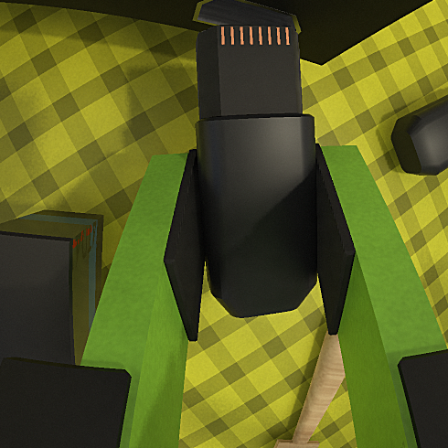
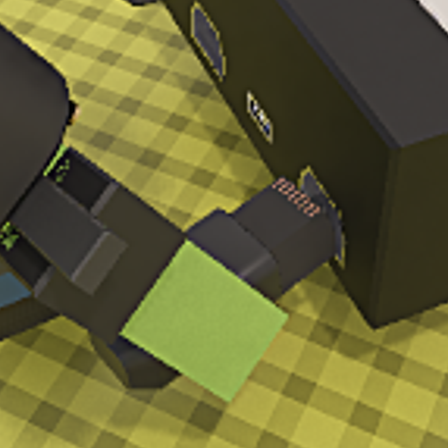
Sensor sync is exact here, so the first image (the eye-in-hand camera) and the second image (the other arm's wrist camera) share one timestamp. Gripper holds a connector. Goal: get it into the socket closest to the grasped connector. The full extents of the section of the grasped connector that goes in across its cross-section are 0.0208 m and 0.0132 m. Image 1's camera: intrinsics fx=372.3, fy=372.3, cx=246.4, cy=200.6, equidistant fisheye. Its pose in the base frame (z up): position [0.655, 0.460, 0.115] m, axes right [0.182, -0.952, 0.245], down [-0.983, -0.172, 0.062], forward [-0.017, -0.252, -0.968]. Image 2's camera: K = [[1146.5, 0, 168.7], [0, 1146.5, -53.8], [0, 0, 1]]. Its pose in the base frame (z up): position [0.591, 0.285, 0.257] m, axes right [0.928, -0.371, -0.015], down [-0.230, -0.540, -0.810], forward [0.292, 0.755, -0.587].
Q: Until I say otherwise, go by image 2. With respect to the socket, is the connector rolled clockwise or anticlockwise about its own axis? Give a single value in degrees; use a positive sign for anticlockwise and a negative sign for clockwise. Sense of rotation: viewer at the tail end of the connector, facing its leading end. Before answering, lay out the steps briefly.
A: Across its leading end, its midline runs from (276, 185) to (335, 235)
Matched to the socket, that would run from (276, 184) to (335, 236)
So it's rolled about 2° anticlockwise
Answer: 2

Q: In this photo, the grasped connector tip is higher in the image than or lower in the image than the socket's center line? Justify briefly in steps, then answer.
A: Leading end at (305, 209), socket at (321, 211)
Gap along the axis ≈ 4.6 mm
Pushed straight in, it lands at (322, 204)
Its miss has a component of 6.6 px toward the top of the picture
Scale that way ≈ 4.25 px/mm
Offset = 6.6 / 4.25 = 1.6 mm
Answer: higher

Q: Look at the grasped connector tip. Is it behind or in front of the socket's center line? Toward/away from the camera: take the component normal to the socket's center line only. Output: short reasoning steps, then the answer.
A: Image 2: leading end at (305, 209), socket at (321, 211)
Image 1: leading end at (248, 33), socket at (248, 19)
Let g be the gap along the axis, d the offset away from image 2's camera, and s the offset downward in image 2
s ≈ -1.5 mm
In image 2 it looks 3.6 mm out along the axis: 0.94 g + 0.35 d = 3.6
In image 1 it looks 0.5 mm across the axis (right is positive): -0.72 d + 0.69 s = 0.5
Solving: g = 4.6 mm, d = -2.1 mm
Answer: in front

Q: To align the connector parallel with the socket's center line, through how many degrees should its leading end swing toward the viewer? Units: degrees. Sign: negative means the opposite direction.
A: 4

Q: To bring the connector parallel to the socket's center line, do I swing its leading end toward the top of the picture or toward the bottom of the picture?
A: down

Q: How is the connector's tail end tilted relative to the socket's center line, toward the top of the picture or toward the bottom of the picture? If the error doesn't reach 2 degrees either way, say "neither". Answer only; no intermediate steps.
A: down
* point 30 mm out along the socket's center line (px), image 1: (221, 152)
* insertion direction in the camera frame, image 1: [0.18, -0.98, -0.02]
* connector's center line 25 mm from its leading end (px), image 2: (225, 268)
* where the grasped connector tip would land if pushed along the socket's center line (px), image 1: (252, 14)
